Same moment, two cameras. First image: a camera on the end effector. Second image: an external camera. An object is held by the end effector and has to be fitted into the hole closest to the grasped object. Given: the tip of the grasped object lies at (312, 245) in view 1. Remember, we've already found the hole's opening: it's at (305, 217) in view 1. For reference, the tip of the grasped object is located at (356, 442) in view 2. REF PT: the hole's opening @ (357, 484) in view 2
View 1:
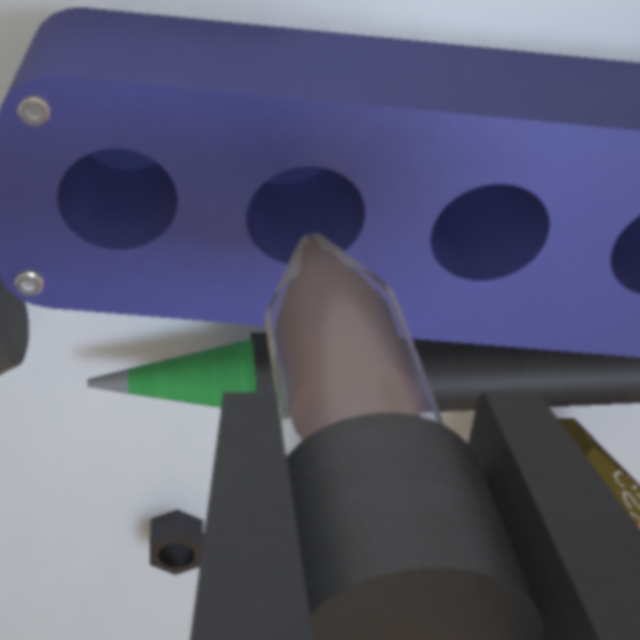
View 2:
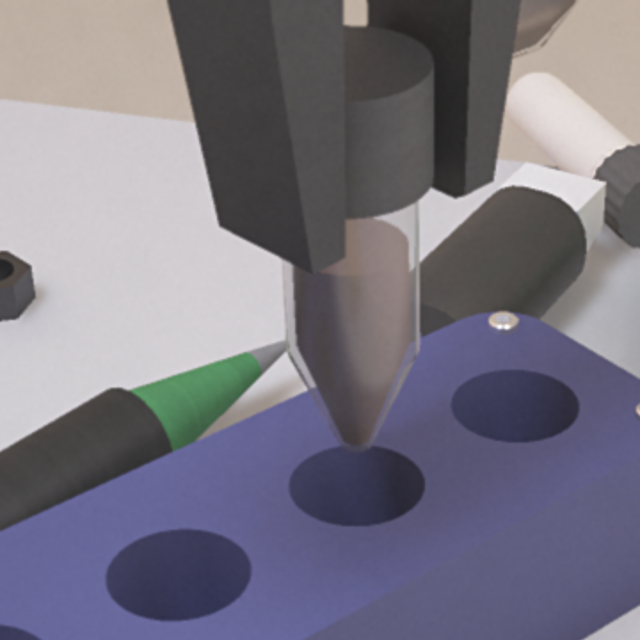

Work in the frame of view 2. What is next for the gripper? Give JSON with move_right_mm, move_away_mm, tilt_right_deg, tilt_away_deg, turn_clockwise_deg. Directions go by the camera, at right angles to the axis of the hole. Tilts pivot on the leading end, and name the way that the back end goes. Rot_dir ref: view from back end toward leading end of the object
{"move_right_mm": 0.0, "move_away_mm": 0.0, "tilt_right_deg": 0, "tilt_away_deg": 0, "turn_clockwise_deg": 0}
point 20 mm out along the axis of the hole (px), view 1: (328, 309)
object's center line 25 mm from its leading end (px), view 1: (348, 380)
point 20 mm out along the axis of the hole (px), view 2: (354, 356)
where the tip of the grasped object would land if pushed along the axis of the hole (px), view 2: (357, 484)
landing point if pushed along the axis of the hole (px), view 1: (305, 217)
